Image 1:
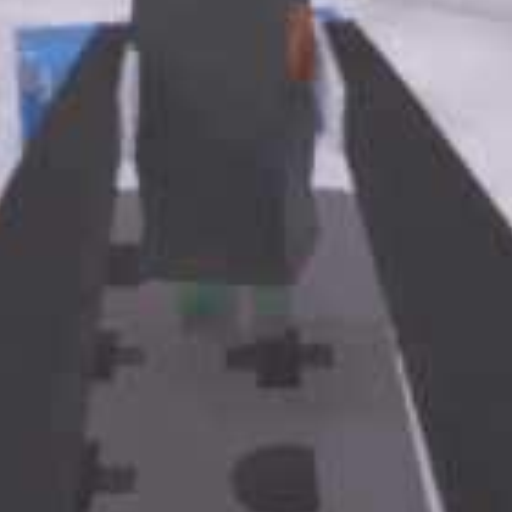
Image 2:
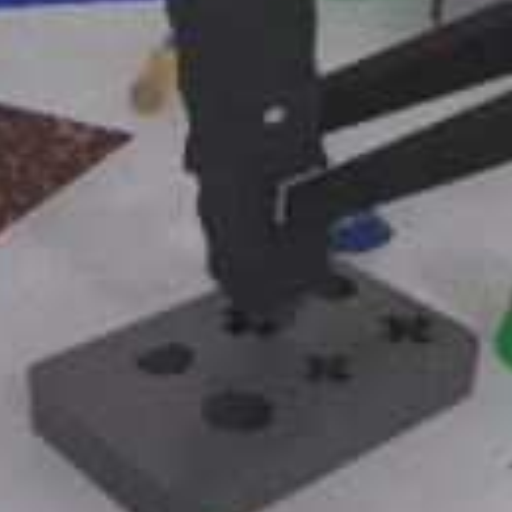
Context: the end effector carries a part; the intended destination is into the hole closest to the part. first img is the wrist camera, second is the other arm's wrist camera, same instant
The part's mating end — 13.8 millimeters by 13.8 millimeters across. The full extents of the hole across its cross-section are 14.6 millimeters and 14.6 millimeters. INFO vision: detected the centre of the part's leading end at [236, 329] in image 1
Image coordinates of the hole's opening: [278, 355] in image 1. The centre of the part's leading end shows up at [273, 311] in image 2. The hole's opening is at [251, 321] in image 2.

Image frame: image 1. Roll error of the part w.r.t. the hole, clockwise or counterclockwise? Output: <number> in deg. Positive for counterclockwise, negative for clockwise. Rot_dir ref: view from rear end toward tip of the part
-14
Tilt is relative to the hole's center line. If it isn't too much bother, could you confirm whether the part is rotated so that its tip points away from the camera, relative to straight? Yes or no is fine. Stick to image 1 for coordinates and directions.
No
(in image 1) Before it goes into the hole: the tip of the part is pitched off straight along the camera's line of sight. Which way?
Toward the lens
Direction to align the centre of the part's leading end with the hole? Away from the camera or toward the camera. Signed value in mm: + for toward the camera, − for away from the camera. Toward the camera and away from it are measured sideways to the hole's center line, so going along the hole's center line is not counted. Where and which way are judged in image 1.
-1.5
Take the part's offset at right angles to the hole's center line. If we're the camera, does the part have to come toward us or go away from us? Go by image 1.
away from us
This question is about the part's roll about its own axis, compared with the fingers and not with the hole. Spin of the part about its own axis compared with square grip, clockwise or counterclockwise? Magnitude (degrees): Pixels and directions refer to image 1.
16° clockwise
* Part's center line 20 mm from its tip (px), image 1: [230, 178]
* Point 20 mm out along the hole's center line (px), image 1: [277, 217]
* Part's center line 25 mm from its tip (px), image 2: [263, 218]
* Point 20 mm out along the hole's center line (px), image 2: [254, 241]
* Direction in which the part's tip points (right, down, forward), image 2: [0.11, 0.74, 0.66]
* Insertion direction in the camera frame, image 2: [-0.03, 0.83, 0.55]
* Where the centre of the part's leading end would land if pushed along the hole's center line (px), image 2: [272, 329]
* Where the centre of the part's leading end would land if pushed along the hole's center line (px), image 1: [236, 361]
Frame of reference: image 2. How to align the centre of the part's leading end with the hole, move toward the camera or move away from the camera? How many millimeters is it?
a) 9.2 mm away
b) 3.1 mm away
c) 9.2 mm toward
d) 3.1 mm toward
b
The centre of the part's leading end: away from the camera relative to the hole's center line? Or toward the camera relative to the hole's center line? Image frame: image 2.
Toward
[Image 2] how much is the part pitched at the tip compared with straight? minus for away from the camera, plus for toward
-9°
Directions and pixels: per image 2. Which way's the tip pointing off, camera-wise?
Away from the camera.
